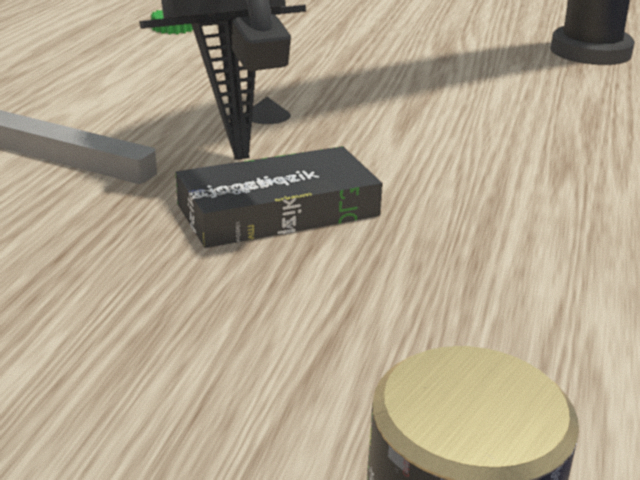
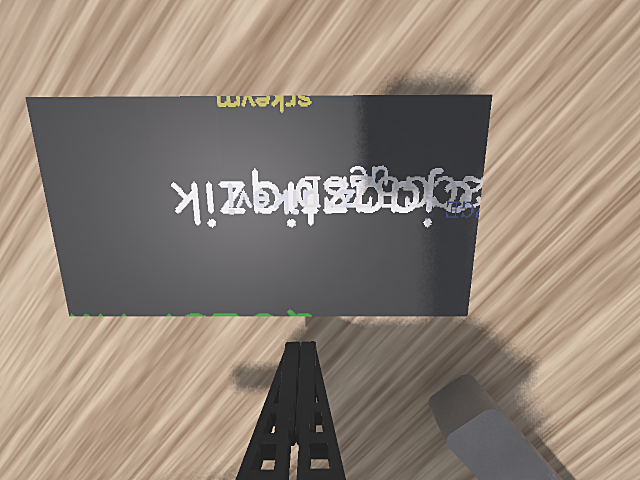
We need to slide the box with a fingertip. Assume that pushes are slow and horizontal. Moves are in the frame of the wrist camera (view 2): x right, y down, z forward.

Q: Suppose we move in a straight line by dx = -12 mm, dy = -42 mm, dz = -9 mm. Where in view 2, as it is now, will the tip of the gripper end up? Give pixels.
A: (265, 234)

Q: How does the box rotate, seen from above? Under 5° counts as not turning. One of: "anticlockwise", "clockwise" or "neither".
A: neither

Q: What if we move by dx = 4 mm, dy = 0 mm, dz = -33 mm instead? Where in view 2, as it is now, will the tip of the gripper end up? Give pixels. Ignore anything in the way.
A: (308, 393)

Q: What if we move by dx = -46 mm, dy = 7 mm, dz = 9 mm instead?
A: (189, 355)

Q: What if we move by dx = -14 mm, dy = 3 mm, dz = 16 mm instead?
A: (269, 341)
